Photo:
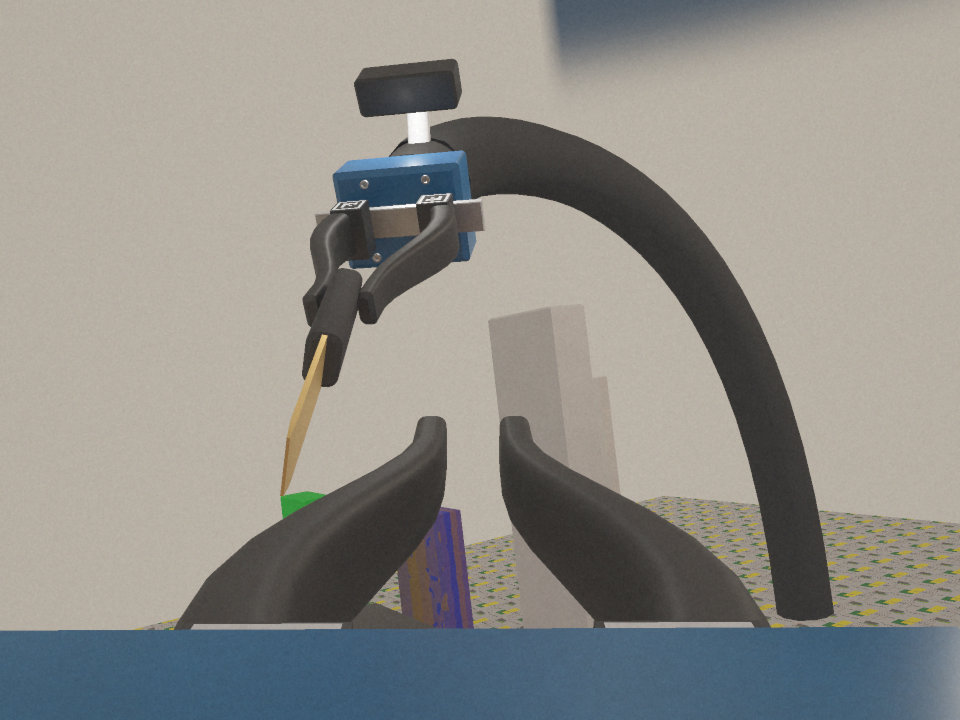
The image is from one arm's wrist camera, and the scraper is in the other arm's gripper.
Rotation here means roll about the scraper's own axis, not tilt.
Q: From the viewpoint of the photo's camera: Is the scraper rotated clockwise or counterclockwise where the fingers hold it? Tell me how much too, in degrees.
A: clockwise, 17 degrees
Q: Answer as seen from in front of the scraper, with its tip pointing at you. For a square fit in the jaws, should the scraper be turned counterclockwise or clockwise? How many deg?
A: counterclockwise, 17 degrees
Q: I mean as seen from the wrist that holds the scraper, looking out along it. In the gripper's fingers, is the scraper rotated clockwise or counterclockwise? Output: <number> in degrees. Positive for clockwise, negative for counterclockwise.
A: -17
